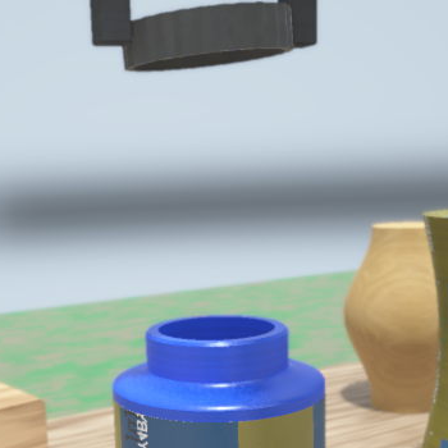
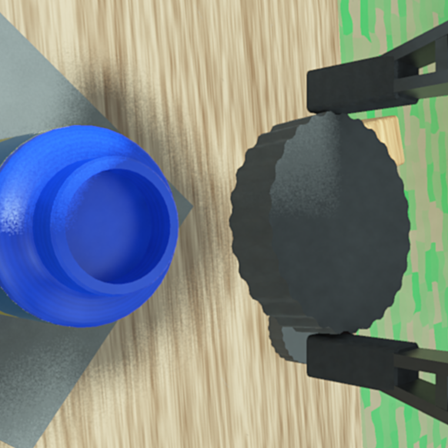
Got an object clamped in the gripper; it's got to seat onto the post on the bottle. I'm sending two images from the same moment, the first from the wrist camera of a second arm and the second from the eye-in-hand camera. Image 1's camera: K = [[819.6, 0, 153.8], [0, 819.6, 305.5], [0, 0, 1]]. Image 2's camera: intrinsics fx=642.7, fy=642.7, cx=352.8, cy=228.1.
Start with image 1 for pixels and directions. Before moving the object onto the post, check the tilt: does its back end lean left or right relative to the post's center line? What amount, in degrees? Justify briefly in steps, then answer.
Leading end at (208, 60)
10 mm back along its center line: (204, 23)
If it were straight, that would be at (207, 23)
The difference has a component of 2.3 px left
At about 3.61 px/mm, that's 2.3 / 3.61 = 0.6 mm
Its back end leans asin(0.6 / 10) = 3° that way, so its leading end points right
So: 3° left

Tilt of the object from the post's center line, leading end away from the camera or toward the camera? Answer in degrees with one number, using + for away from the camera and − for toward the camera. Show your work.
If it were straight, the object would be seen about 96° from end-on
It's seen about 95° from end-on
Its back end leans 96 - 95 = 1° toward the camera, so its leading end points away from the camera
So: 1
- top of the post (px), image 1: (216, 327)
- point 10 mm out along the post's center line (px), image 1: (215, 294)
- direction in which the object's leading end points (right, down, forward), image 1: [0.11, 0.97, 0.20]
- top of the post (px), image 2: (121, 226)
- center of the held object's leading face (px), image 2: (310, 225)
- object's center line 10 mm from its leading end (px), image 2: (344, 222)
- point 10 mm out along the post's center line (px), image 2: (140, 226)
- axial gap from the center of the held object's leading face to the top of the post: 76.4 mm
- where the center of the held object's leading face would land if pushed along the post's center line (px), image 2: (121, 226)
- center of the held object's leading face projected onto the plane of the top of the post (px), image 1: (216, 327)

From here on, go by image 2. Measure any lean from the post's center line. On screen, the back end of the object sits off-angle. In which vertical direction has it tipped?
Up
